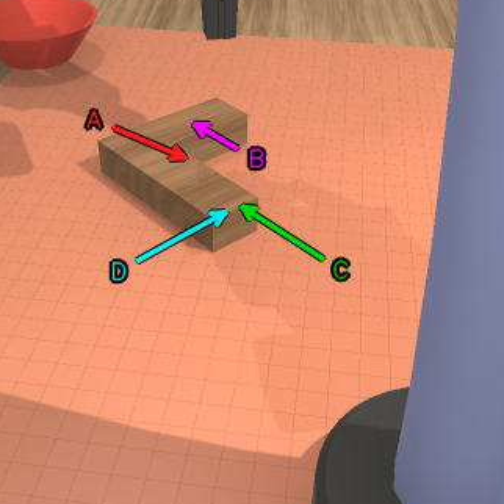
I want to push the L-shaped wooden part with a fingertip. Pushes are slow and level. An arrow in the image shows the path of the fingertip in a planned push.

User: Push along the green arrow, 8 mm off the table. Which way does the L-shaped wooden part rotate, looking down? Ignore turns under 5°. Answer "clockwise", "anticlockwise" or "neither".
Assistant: neither
